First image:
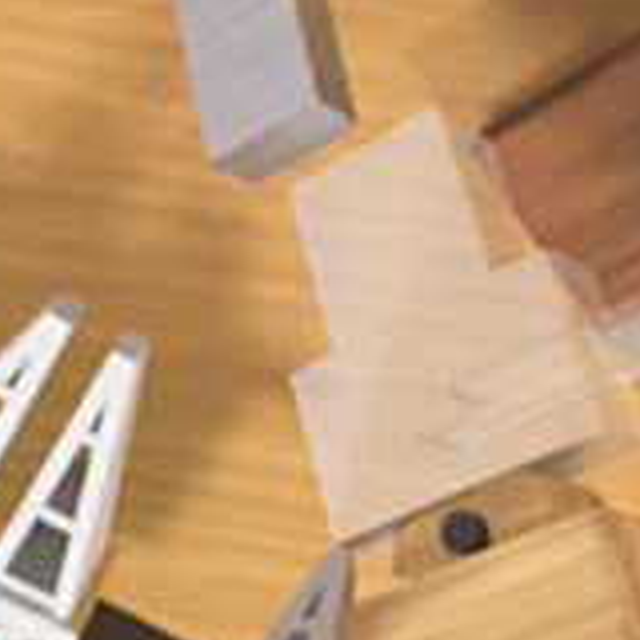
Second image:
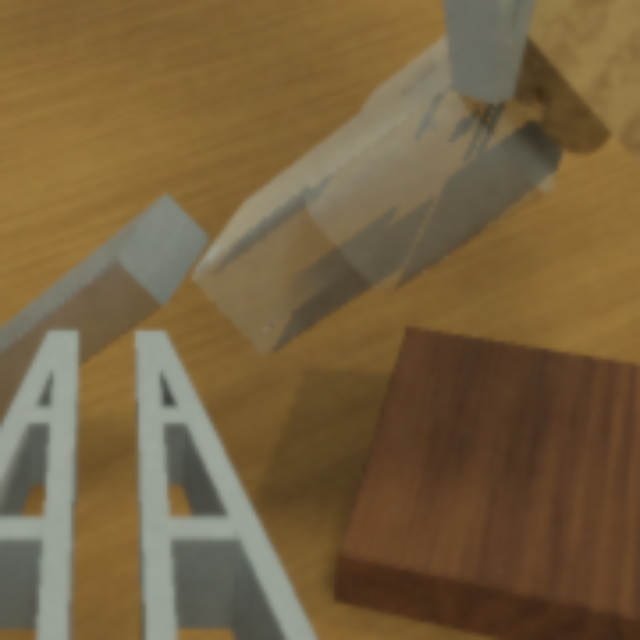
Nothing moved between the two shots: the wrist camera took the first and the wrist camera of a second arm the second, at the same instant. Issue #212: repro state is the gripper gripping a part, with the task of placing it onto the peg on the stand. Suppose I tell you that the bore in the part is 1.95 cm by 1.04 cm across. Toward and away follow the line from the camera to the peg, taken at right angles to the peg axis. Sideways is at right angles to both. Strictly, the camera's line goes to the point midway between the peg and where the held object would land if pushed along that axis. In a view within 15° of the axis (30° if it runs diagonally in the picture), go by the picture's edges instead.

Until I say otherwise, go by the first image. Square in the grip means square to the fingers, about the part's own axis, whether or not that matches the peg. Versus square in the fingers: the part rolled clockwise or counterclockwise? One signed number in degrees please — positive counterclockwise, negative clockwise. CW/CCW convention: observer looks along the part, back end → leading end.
27
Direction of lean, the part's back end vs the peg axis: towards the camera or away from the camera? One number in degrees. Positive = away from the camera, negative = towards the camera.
-1
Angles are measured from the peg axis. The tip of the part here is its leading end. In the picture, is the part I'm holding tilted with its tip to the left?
Yes
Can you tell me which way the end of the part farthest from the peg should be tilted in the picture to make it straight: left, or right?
Left
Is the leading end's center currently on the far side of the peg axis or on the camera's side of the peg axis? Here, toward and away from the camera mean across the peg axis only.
far side
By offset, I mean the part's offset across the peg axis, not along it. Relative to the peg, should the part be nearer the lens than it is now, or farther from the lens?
Nearer
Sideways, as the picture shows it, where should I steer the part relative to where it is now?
Further left
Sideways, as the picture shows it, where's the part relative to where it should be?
Too far right
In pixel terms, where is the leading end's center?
[390, 165]
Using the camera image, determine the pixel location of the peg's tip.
[284, 145]
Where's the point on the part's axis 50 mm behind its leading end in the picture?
[496, 510]
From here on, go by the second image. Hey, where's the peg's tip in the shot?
[164, 247]
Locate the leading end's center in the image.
[254, 276]
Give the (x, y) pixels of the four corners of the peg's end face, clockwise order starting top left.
[165, 192], [210, 238], [163, 307], [115, 257]
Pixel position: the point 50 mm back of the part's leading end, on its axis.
[540, 71]
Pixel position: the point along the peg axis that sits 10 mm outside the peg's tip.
[211, 211]
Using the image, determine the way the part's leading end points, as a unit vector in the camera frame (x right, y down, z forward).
[-0.62, 0.49, 0.61]
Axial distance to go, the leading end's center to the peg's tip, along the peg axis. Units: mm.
2.2 mm
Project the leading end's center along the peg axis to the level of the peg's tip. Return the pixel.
[244, 283]
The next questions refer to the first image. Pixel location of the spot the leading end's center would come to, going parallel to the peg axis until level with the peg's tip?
[387, 150]
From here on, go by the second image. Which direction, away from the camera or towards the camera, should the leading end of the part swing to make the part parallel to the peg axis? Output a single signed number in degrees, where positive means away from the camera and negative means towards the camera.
3
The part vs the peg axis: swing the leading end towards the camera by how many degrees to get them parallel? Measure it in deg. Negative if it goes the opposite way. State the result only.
-3
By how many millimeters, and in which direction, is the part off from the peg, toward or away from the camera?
10.2 mm away from the camera
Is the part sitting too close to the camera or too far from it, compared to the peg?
Too far
